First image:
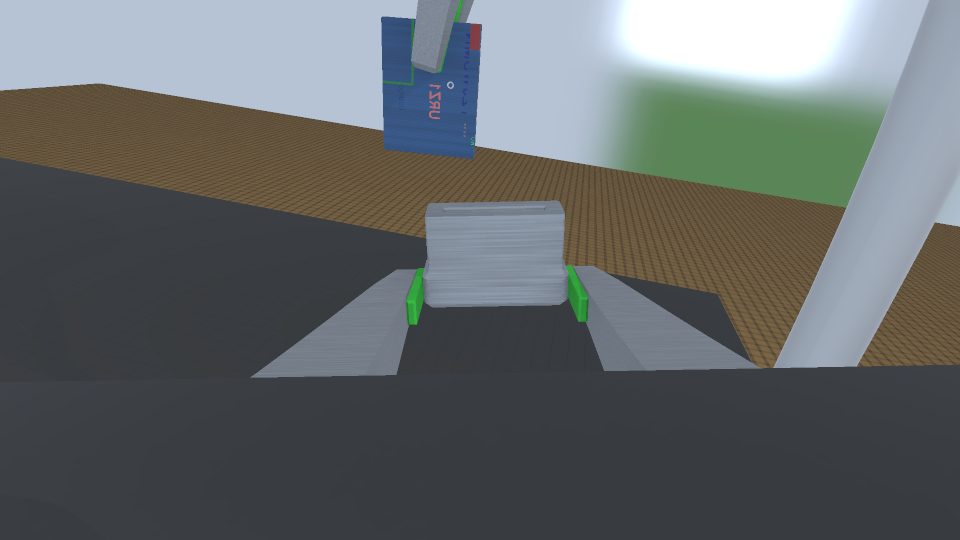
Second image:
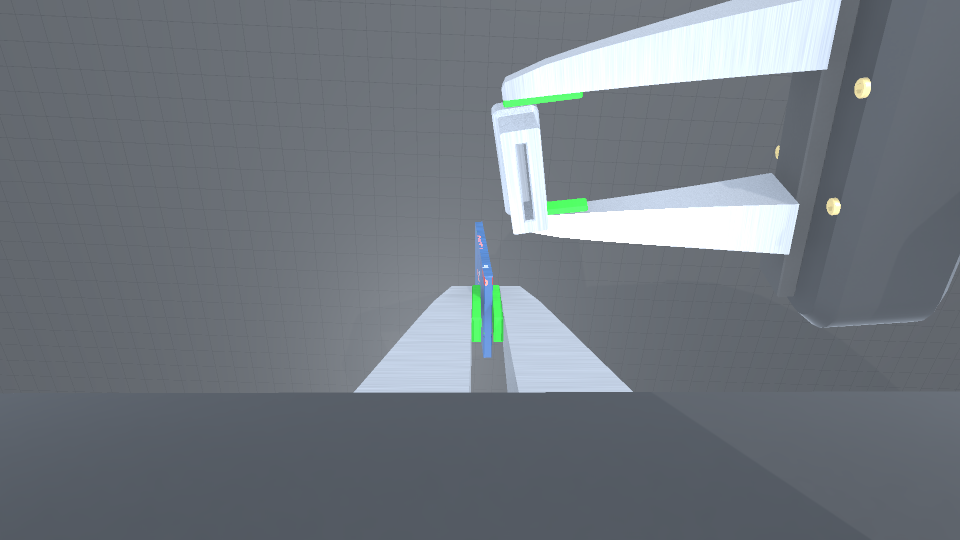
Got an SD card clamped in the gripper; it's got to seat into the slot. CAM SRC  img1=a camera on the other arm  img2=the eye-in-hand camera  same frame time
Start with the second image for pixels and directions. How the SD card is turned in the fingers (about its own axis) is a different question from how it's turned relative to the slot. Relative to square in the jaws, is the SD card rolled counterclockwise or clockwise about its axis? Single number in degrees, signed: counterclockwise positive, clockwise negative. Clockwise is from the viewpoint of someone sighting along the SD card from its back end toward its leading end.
0.0
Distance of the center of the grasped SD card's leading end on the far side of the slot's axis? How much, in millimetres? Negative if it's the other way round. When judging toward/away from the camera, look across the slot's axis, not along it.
17.1
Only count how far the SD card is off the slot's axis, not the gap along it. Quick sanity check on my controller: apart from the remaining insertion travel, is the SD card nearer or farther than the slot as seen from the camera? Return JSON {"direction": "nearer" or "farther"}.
{"direction": "farther"}
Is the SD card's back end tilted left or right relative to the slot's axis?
Right
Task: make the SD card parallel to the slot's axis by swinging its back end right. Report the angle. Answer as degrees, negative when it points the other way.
-3.5
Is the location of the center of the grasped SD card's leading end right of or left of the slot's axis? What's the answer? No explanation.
Left
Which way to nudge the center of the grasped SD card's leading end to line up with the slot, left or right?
Right
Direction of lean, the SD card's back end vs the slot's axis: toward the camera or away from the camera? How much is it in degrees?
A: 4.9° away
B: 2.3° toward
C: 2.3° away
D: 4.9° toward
D
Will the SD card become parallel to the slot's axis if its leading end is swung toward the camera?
Yes
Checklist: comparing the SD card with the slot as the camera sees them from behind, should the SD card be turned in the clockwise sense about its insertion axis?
No
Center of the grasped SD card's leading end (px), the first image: (429, 153)
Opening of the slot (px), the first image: (494, 208)
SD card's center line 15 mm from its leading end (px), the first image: (430, 94)
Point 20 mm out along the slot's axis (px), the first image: (493, 124)
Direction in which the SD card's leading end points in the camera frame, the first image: [-0.06, 0.88, 0.46]
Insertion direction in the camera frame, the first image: [0.02, 0.91, 0.41]
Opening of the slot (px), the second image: (525, 184)
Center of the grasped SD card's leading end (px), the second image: (478, 258)
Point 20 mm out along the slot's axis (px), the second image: (533, 217)
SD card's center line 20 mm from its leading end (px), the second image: (484, 293)
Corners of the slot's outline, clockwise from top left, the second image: (516, 145), (525, 144), (534, 219), (525, 221)
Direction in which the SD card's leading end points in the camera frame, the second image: [-0.08, -0.48, 0.87]
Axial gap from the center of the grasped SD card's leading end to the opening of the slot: 10.2 mm
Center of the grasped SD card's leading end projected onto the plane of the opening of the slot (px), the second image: (477, 240)
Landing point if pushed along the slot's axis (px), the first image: (431, 190)
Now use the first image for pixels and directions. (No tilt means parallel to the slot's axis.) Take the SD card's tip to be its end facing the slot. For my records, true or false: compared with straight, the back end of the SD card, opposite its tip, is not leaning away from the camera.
True
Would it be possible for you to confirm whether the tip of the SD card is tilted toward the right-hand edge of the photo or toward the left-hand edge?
It is tilted toward the left-hand edge.
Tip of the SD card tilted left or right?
Left
